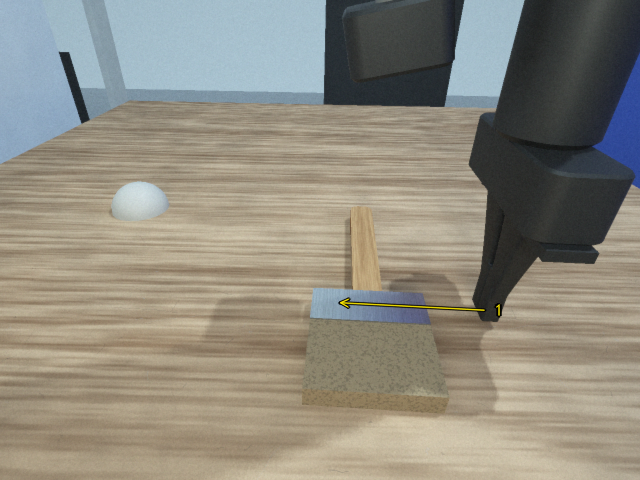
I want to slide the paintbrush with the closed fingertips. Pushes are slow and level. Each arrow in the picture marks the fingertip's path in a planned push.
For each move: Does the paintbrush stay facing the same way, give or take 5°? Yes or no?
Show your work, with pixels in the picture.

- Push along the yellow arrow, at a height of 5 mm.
Center of mass: (367, 302)
Path: (484, 310) to (340, 302)
The line of the push goes through the center of mass.
That leaves almost no lever to turn it.
Answer: Yes
